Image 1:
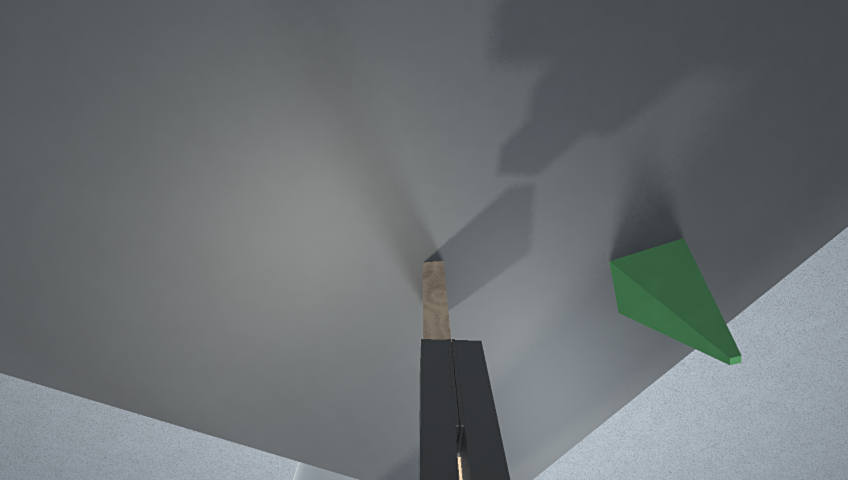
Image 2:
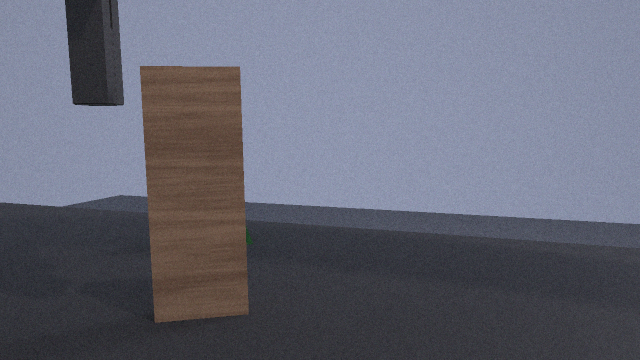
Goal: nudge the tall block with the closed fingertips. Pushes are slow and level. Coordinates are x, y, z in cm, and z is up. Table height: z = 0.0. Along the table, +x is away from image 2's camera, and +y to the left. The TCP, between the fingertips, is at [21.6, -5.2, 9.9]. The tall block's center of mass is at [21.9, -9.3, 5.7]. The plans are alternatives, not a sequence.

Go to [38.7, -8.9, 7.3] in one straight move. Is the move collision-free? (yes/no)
yes

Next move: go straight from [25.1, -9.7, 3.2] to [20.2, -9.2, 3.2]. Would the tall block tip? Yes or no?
Yes

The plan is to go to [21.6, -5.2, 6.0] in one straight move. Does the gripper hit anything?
No

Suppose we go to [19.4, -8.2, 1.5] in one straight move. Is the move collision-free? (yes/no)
no

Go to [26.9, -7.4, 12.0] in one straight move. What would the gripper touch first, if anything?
Nothing
